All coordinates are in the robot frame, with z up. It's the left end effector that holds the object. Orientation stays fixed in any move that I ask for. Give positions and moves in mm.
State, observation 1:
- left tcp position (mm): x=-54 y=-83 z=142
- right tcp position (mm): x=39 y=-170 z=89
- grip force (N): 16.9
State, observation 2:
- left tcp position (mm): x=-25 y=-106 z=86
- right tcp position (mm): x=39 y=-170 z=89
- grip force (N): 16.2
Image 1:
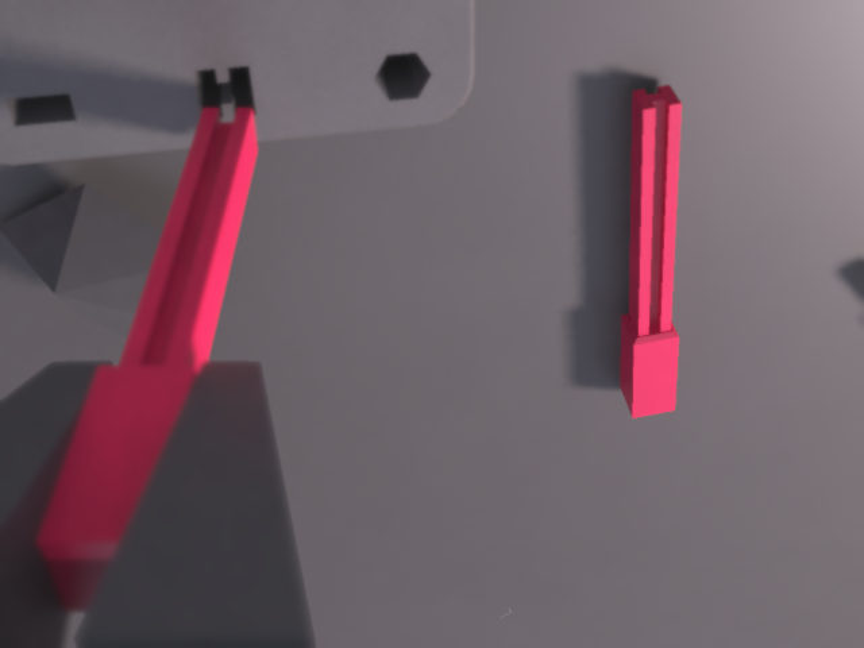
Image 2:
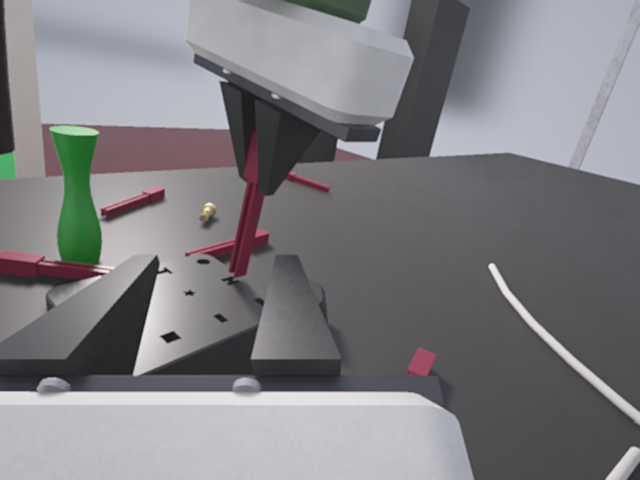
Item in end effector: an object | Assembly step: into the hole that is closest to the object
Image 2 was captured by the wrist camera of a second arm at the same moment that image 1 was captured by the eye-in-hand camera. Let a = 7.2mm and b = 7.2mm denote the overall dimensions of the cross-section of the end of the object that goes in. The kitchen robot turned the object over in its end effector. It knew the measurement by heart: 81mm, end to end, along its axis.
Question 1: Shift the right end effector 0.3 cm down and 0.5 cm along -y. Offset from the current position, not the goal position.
x=0 y=-5 z=-3
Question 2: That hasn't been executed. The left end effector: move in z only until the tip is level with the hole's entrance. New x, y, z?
x=-25 y=-106 z=83
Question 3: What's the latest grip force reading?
16.2 N
